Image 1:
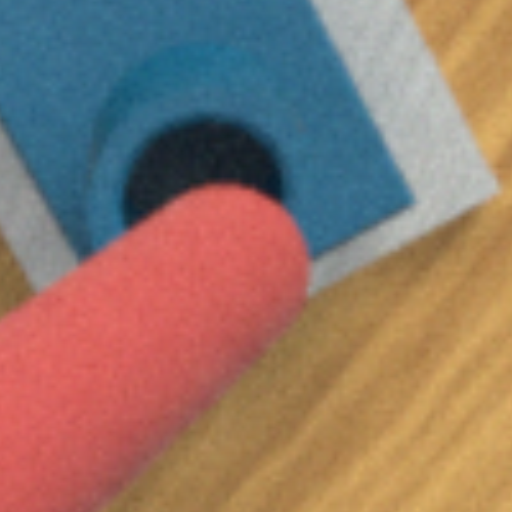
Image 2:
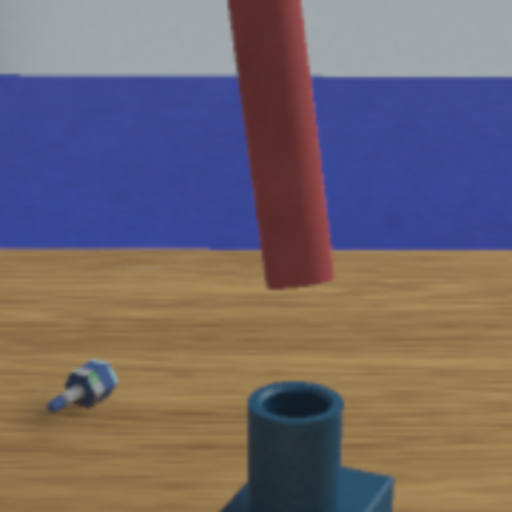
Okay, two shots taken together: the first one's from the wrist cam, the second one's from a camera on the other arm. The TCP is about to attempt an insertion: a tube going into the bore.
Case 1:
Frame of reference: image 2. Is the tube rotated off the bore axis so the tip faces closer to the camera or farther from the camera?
closer

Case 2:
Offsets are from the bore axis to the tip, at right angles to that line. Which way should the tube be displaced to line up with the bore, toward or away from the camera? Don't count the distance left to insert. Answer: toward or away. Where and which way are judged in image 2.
away

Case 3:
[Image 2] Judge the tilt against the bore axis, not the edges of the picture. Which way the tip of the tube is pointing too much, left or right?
It points too much to the right.

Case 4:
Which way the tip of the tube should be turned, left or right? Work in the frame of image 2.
It should be turned to the left.

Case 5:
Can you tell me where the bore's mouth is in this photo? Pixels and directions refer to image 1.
[202, 204]

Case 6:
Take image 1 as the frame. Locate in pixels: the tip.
[221, 274]

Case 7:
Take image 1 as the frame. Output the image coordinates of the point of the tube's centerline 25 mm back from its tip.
[143, 338]

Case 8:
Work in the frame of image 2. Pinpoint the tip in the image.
[300, 283]

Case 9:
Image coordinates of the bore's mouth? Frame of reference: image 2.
[295, 401]

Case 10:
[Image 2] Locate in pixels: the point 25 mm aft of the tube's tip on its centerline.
[285, 164]

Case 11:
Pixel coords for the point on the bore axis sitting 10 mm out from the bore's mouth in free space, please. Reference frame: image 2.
[296, 361]

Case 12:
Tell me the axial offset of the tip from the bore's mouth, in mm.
28.7

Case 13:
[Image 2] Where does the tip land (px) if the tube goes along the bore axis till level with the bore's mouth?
[296, 402]

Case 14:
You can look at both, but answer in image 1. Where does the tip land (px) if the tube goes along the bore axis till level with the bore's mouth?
[211, 207]
